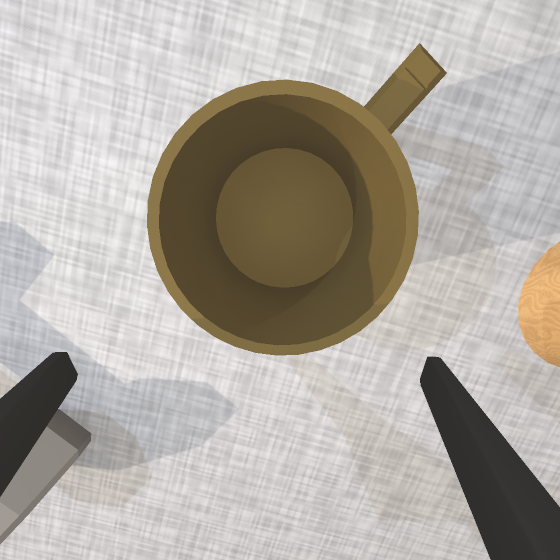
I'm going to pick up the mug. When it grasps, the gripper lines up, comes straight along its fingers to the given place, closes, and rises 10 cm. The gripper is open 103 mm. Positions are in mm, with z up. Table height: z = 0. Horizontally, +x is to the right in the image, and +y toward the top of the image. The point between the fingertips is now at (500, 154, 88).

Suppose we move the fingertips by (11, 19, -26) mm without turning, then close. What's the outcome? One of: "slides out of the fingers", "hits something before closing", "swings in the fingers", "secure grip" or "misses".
secure grip
